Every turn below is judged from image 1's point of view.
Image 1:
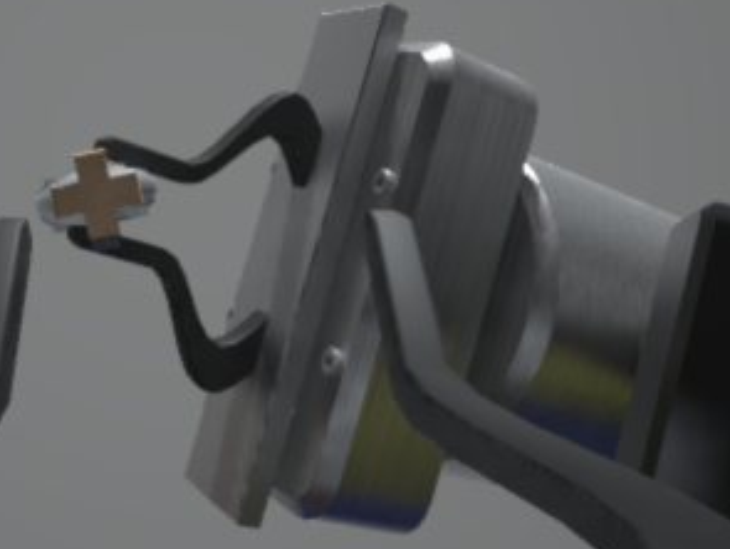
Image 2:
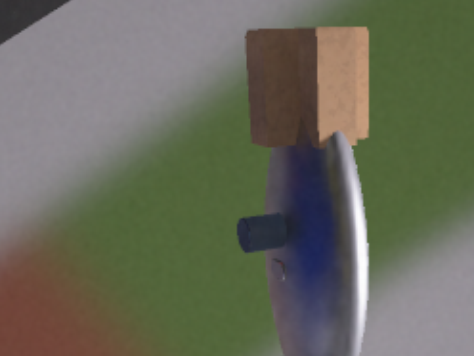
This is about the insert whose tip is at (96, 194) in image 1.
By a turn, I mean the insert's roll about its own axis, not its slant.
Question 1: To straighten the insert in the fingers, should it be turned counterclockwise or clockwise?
clockwise
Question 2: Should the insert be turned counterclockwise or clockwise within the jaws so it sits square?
clockwise
